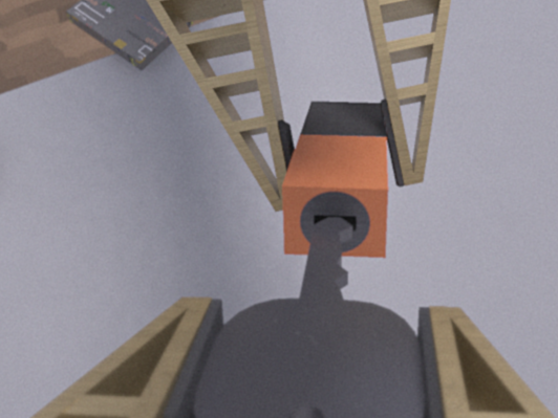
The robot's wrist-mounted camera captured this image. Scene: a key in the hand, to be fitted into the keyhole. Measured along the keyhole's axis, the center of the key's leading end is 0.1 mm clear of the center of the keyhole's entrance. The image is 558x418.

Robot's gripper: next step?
It's lined up and straight, so guide it straight in.

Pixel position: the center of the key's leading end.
(334, 223)

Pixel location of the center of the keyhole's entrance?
(334, 222)

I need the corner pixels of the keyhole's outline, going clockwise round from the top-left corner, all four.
(313, 214), (356, 215), (356, 230), (313, 229)

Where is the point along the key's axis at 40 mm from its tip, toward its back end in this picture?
(312, 386)

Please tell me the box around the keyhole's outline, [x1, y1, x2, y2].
[313, 214, 356, 230]

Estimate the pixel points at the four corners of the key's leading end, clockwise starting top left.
(329, 217), (340, 217), (340, 228), (329, 228)

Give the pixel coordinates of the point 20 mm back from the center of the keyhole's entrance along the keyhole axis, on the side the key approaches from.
(326, 287)

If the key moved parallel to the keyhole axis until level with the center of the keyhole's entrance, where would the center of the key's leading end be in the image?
(334, 222)
